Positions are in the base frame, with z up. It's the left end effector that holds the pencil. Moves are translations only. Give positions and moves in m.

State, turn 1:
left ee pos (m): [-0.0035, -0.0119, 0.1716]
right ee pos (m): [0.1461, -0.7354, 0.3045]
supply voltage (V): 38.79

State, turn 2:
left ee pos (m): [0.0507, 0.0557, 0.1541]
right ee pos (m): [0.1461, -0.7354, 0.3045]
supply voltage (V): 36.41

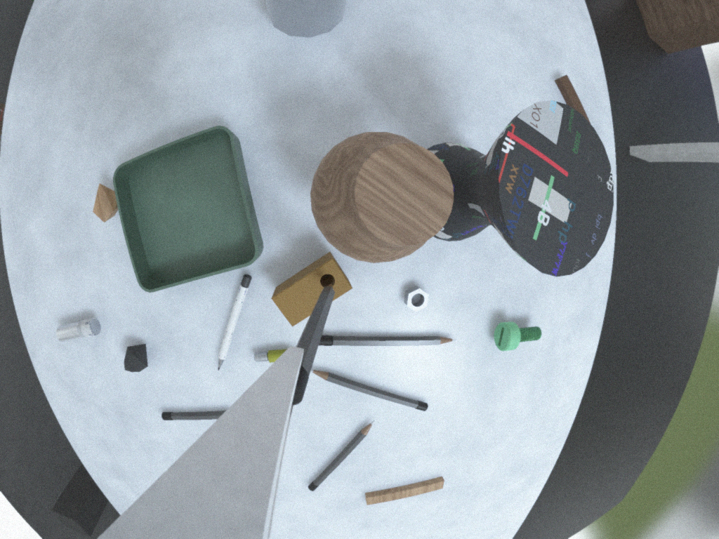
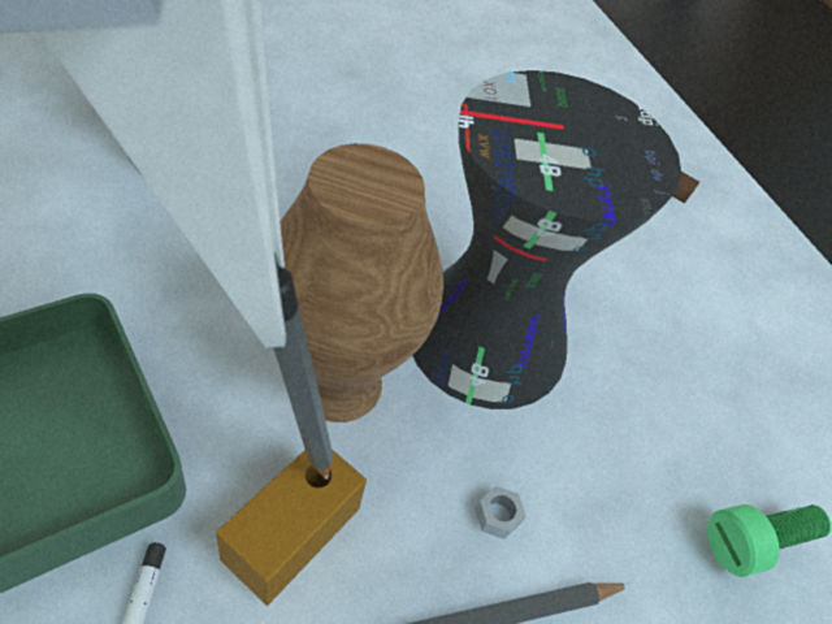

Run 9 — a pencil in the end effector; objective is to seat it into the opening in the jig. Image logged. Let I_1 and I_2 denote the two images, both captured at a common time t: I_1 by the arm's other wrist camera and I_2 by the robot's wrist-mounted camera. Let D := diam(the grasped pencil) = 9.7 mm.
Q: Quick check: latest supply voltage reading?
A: 36.41 V
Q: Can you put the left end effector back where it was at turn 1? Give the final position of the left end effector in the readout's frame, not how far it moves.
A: [-0.0035, -0.0119, 0.1716]
